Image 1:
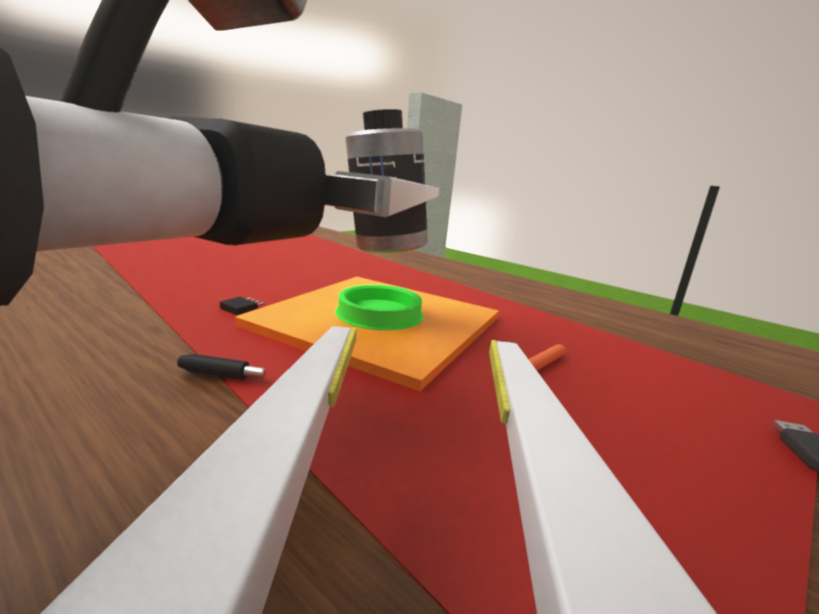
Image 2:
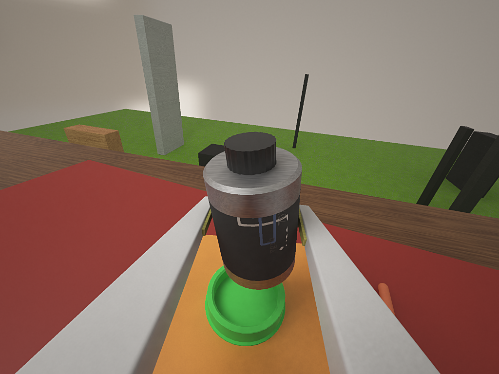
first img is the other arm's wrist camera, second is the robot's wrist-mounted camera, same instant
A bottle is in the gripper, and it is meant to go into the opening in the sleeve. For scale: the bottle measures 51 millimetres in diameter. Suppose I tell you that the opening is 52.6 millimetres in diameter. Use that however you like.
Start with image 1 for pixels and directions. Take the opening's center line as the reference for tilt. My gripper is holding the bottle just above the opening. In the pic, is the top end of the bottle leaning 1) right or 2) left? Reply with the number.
2

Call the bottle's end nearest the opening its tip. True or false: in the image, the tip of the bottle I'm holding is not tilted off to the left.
True

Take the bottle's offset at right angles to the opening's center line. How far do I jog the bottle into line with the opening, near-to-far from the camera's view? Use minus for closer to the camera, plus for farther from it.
+3.2 mm

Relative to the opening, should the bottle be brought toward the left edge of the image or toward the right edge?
It should be brought toward the left edge.

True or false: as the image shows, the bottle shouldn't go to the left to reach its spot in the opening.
False

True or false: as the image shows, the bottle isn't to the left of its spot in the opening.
True
